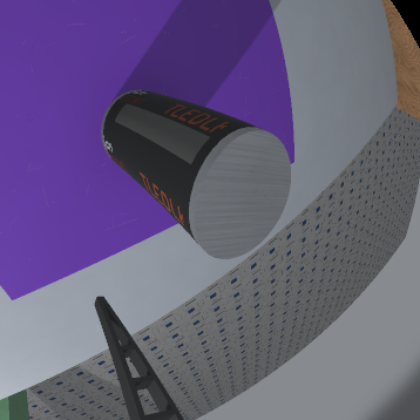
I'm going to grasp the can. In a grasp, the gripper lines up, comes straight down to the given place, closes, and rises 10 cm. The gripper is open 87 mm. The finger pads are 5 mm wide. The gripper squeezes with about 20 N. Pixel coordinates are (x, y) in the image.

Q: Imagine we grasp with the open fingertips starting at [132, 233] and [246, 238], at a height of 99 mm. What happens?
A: A finger catches its edge, and pushes it aside.
